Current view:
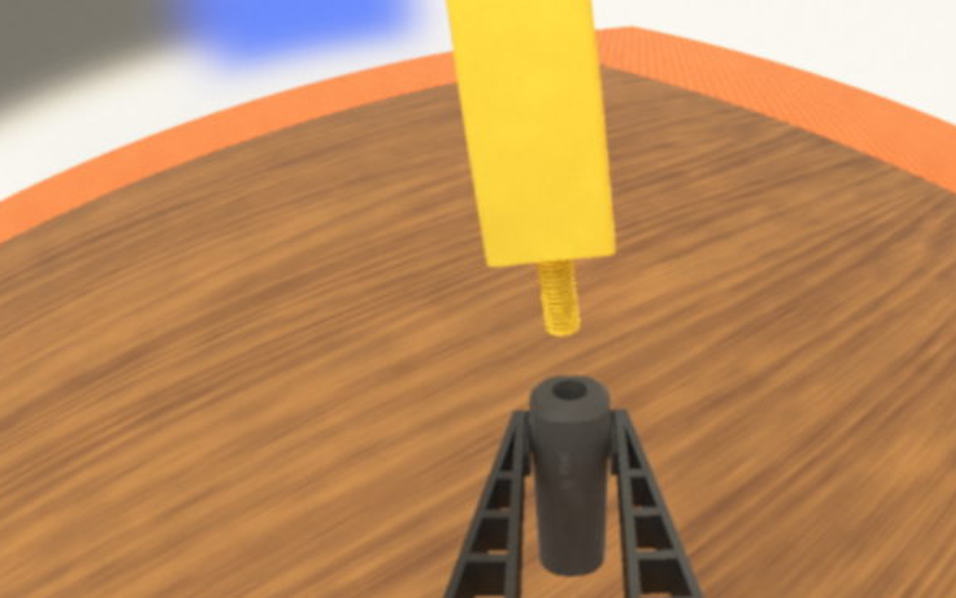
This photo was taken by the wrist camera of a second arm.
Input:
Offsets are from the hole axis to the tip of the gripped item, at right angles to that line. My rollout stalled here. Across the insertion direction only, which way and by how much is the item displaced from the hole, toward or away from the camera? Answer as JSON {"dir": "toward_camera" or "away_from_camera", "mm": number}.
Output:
{"dir": "away_from_camera", "mm": 1.8}
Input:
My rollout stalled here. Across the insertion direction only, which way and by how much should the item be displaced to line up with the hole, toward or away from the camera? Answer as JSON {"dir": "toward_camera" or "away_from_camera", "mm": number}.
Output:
{"dir": "toward_camera", "mm": 1.8}
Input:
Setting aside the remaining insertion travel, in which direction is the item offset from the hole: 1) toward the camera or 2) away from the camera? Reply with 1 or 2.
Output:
2
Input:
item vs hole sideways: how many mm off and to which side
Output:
1.3 mm, left
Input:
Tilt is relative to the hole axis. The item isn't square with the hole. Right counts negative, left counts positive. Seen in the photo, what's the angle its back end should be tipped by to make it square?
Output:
-5°
